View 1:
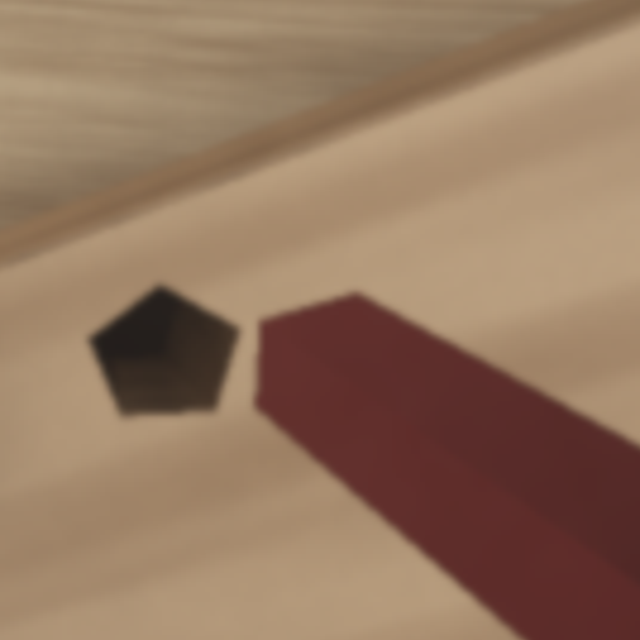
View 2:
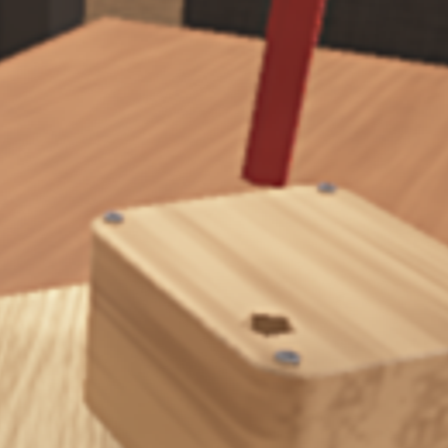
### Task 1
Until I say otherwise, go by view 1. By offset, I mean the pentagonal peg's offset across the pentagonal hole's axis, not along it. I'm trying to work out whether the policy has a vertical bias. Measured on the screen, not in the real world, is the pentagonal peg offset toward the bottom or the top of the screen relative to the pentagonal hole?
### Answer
Top

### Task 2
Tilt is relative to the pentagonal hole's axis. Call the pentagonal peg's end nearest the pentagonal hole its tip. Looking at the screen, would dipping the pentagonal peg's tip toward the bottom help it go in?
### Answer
Yes

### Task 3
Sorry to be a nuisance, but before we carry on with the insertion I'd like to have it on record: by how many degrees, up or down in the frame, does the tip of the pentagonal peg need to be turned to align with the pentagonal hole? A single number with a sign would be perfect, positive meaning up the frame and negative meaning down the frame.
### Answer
-5°

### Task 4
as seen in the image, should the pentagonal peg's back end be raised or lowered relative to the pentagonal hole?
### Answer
it should be raised.

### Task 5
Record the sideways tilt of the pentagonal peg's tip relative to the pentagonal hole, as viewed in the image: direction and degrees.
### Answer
Left, 6°

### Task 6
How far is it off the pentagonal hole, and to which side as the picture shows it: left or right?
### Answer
6 mm to the right

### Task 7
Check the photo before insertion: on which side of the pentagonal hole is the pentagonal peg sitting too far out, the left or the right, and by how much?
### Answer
The right, 6 mm

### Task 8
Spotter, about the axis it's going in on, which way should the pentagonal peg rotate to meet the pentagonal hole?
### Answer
Counterclockwise
